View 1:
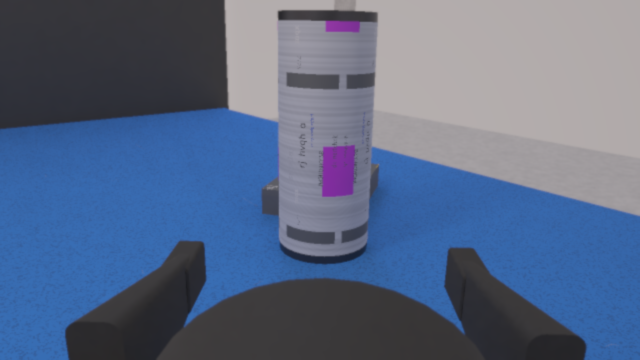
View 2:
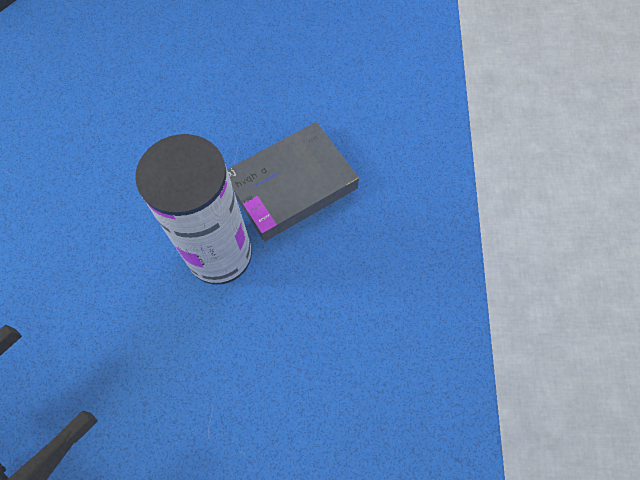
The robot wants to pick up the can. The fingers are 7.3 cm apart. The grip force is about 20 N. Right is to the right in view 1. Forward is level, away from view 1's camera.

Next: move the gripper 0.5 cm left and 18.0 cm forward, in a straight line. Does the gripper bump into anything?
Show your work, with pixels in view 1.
Path of the gripper's tip: (325, 264) to (314, 138)
Height above the table: 5.7 cm to 5.7 cm
After 17.2 cm, the body of the gripper hits the can at (326, 174).
Answer: Yes
